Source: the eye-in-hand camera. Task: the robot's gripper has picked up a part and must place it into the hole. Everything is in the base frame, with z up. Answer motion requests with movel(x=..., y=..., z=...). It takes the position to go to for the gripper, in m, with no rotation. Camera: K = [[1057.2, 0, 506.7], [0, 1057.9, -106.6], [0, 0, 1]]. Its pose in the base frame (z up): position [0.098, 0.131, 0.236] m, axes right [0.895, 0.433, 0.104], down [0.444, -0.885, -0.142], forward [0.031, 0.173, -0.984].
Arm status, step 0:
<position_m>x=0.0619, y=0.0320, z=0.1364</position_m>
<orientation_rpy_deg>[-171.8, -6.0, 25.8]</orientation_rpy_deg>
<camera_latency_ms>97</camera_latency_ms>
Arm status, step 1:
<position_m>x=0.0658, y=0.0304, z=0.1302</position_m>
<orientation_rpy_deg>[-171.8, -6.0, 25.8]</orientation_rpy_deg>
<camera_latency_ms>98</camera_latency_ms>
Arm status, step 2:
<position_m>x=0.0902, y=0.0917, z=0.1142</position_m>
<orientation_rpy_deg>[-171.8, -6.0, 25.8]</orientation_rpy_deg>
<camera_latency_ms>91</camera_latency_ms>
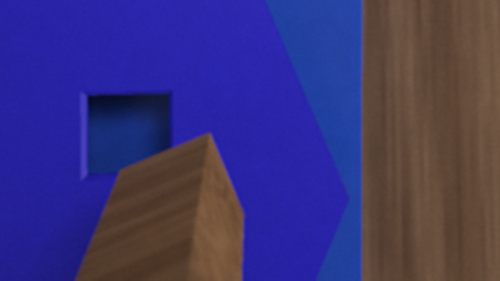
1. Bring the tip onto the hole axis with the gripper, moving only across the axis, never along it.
movel(x=0.0752, y=0.0857, z=0.1144)
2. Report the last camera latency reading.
91 ms
